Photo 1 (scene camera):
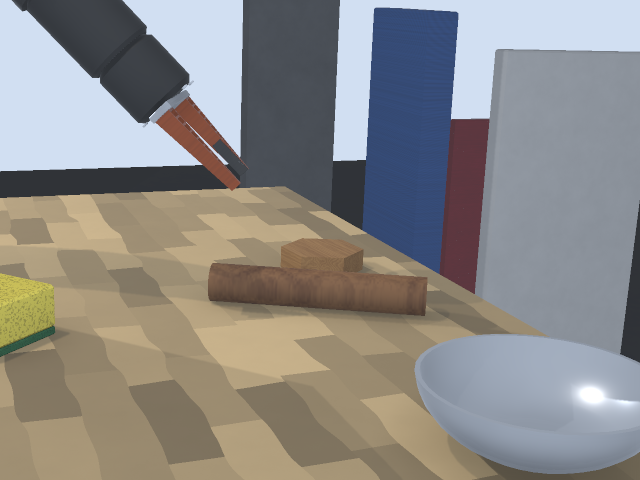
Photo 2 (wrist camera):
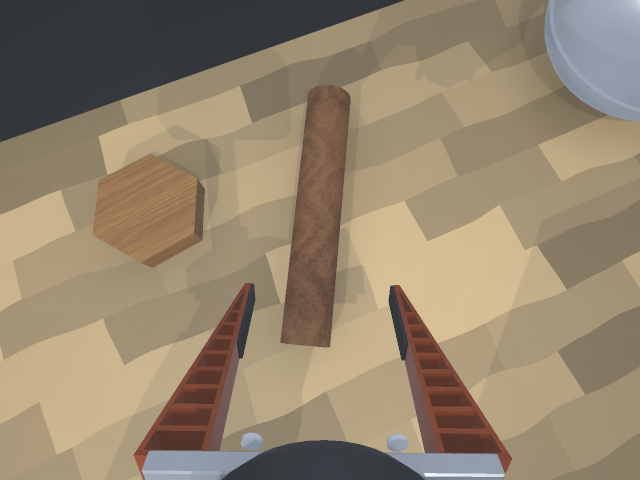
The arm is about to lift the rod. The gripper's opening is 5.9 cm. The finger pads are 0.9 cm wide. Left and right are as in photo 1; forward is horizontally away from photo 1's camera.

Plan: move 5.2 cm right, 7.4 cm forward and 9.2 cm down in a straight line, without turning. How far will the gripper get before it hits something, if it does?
About 11.8 cm
